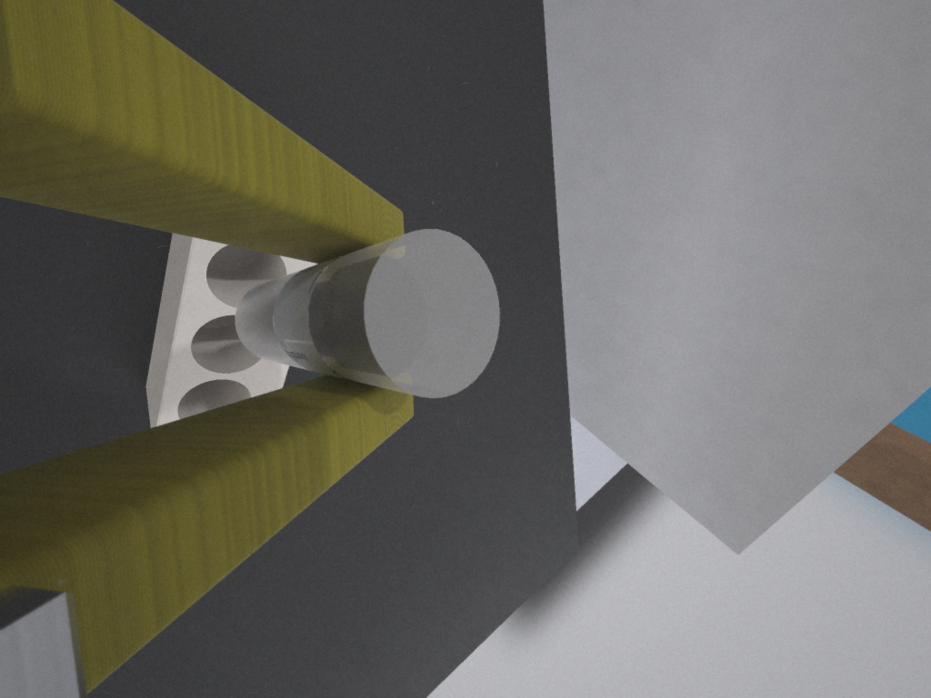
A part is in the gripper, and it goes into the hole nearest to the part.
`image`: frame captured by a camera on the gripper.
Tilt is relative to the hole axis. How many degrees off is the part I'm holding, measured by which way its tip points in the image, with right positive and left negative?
-13.7°
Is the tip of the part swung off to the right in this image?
No.
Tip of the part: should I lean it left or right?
Right.
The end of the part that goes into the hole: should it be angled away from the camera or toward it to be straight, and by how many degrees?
Toward the camera, 26.1°
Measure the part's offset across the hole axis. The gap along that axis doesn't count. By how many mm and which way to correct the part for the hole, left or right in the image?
1 mm left
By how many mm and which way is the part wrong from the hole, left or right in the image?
1 mm right
